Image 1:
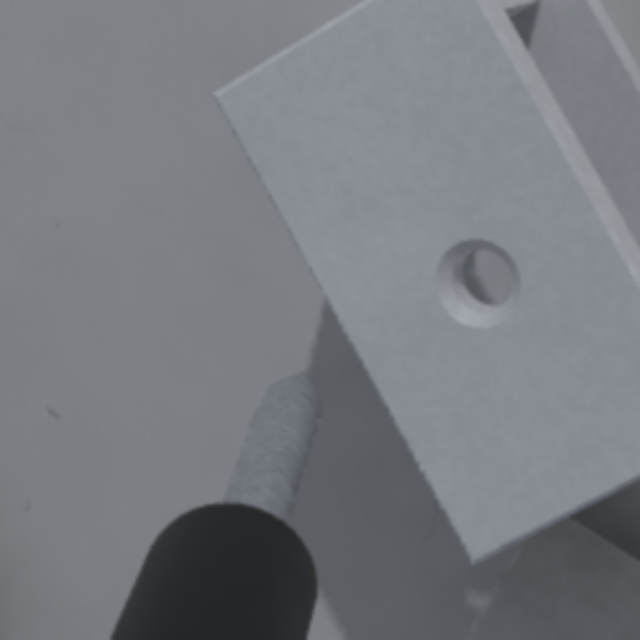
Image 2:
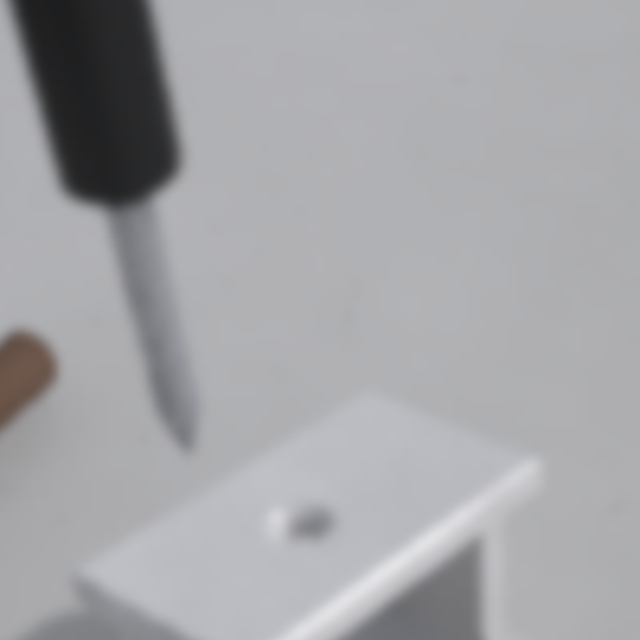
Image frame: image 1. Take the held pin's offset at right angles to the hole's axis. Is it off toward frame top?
No
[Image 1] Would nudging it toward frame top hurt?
No
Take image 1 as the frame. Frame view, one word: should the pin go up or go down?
up
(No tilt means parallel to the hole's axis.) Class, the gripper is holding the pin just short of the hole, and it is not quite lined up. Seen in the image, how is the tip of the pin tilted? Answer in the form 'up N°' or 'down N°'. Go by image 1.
up 5°
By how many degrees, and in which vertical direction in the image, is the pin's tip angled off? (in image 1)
5° up
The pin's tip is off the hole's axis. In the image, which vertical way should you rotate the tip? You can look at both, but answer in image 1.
Down
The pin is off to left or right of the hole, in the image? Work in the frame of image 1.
Left
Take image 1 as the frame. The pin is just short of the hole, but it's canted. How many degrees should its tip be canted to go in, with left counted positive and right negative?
-16°
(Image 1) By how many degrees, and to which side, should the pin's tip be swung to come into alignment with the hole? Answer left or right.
16 degrees, right
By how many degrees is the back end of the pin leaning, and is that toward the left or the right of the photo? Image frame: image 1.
16°, toward the right.
